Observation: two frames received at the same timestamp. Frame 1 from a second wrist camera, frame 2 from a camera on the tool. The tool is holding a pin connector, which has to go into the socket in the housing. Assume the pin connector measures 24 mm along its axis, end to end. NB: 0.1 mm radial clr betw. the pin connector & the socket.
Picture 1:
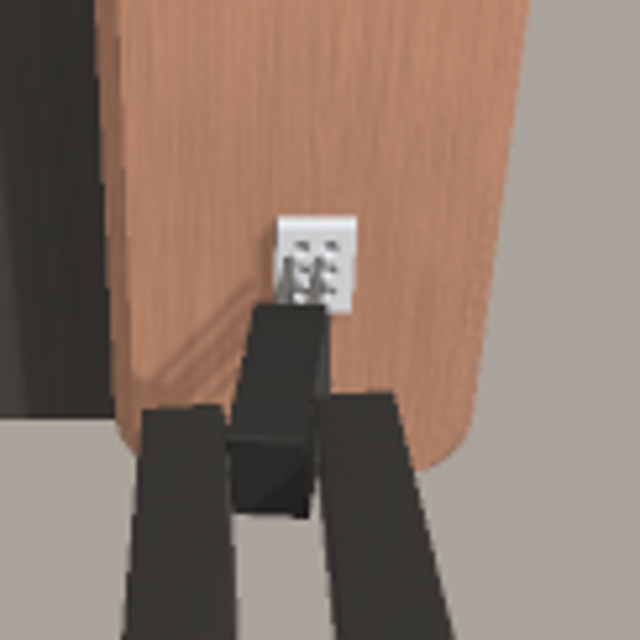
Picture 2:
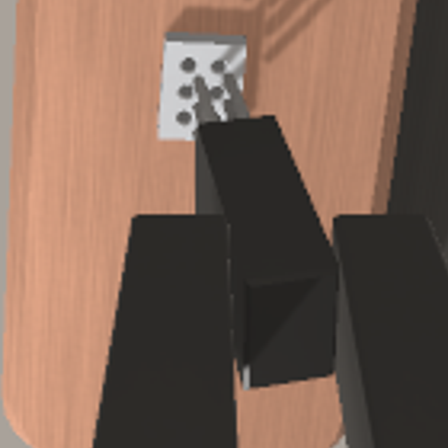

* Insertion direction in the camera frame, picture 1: [-0.02, -0.68, 0.74]
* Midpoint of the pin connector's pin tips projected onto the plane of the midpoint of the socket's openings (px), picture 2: (212, 93)
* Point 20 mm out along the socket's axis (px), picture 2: (214, 262)
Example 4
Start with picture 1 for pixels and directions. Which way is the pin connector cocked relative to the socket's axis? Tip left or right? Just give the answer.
Right
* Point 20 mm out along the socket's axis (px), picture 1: (324, 432)
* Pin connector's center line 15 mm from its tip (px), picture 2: (257, 231)
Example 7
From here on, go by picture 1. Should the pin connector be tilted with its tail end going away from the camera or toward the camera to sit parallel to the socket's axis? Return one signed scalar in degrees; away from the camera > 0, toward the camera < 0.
+2
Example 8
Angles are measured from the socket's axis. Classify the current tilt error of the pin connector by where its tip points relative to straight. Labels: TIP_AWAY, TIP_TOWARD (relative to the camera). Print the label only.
TIP_AWAY
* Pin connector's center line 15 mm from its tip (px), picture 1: (282, 400)
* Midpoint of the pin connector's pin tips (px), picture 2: (213, 105)
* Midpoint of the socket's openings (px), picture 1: (315, 270)
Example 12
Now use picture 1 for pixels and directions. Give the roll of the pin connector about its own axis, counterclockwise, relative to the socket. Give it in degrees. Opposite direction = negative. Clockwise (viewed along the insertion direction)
+4
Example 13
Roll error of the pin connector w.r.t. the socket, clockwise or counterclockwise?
Counterclockwise
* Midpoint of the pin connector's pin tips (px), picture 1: (305, 283)
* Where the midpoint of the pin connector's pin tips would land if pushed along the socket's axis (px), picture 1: (305, 270)
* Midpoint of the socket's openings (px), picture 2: (201, 92)
